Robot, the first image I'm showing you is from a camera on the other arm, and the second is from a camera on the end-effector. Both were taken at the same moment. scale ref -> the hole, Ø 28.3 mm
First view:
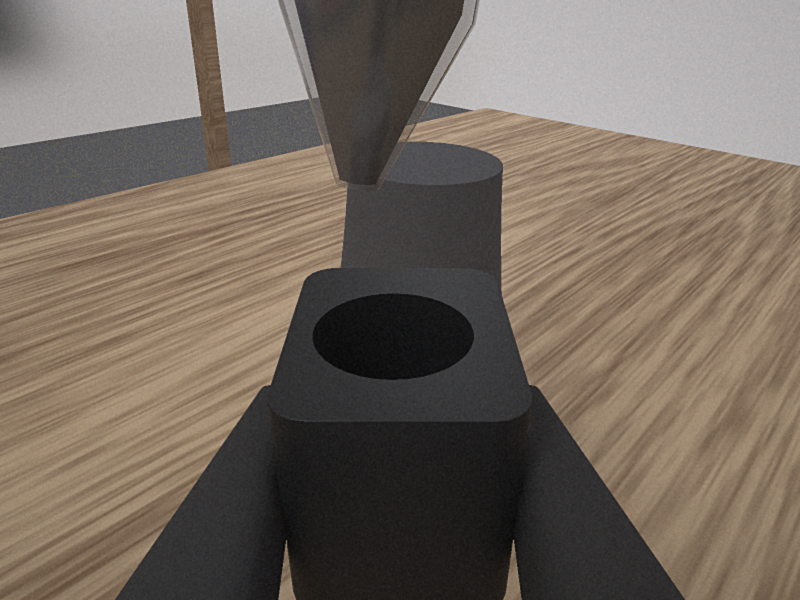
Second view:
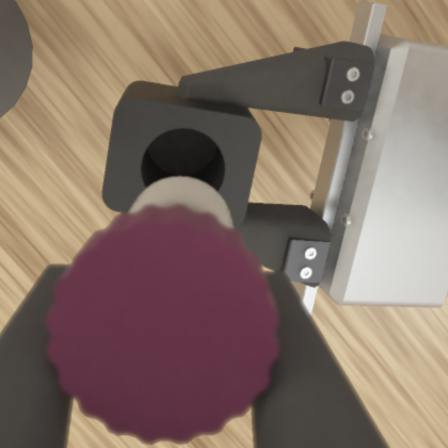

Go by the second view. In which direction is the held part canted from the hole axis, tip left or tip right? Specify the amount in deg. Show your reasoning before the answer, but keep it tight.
Tip at (182, 211)
50 mm back along its center line: (175, 253)
If it were straight, that would be at (184, 285)
The difference has a component of 8.1 px left
At about 4.56 px/mm, that's 8.1 / 4.56 = 1.8 mm
Its back end leans asin(1.8 / 50) = 2° that way, so its tip points right
Answer: right, 2°
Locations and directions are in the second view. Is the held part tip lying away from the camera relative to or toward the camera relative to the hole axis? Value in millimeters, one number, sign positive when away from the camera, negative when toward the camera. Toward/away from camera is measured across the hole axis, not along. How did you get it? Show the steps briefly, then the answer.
The second view: tip at (182, 211), hole at (183, 169)
The first view: tip at (357, 184), hole at (393, 331)
Let g be the gap along the axis, d the offset away from the second view's camera, and s the offset to the right in the second view
s ≈ -0.4 mm
In the second view it looks 12.3 mm out along the axis: 0.26 g + 0.96 d = 12.3
In the first view it looks 22.5 mm out along the axis: 0.85 g - 0.1 d - 0.52 s = 22.5
Solving: g = 26.9 mm, d = 5.5 mm
Answer: 5.5
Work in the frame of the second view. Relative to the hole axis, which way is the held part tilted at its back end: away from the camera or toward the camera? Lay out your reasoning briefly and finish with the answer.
If it were straight, the held part would be seen about 19° from end-on
It's seen about 11° from end-on
Its back end leans 19 - 11 = 8° toward the camera, so its tip points away from the camera
Answer: toward
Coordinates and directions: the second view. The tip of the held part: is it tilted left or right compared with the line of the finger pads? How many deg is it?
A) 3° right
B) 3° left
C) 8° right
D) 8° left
A
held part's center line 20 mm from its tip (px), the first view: (373, 44)
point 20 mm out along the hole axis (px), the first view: (392, 225)
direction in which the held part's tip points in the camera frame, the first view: [-0.14, 0.90, 0.42]
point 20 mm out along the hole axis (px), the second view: (183, 187)
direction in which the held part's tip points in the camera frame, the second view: [0.03, -0.12, 0.99]
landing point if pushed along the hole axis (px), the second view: (182, 185)
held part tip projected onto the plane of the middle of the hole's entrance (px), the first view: (362, 333)
